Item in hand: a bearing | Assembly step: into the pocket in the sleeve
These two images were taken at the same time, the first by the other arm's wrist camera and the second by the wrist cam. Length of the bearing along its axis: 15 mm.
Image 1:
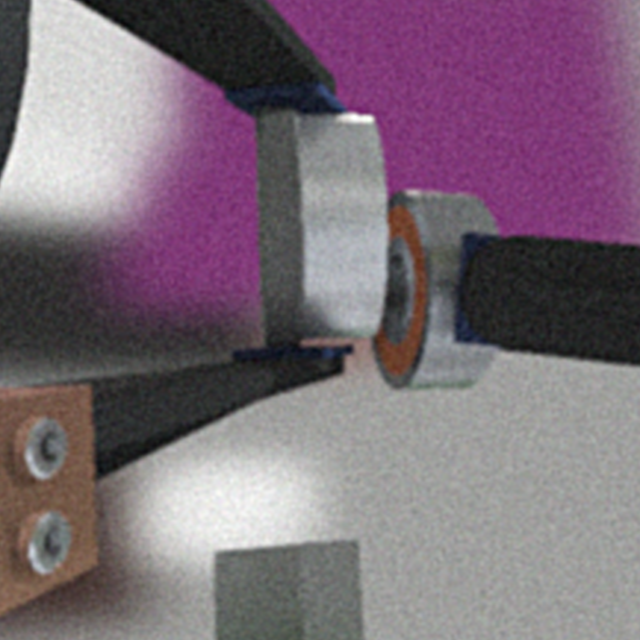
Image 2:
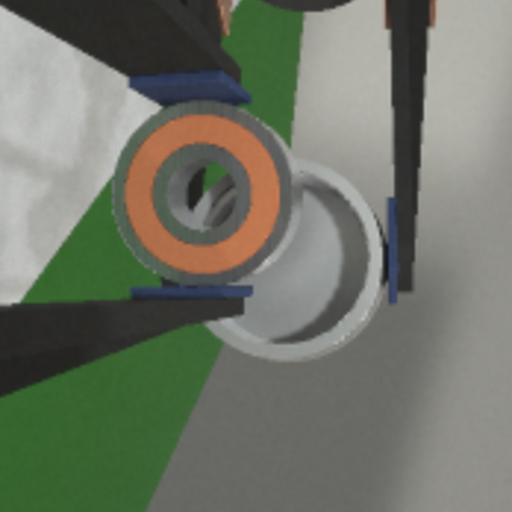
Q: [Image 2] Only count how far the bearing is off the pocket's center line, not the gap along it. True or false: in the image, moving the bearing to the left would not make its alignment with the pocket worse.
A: False
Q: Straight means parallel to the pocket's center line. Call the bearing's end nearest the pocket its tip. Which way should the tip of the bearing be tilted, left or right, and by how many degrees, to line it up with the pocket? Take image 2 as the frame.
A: Left, 2 degrees
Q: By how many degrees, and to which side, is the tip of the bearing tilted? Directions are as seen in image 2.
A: 2° to the right
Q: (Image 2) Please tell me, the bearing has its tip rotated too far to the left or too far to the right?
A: Too far to the right.
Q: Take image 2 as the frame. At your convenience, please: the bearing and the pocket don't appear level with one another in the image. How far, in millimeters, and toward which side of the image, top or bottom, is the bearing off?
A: Toward the top, 14.5 mm
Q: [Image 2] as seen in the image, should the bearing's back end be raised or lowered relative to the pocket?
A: it should be raised.
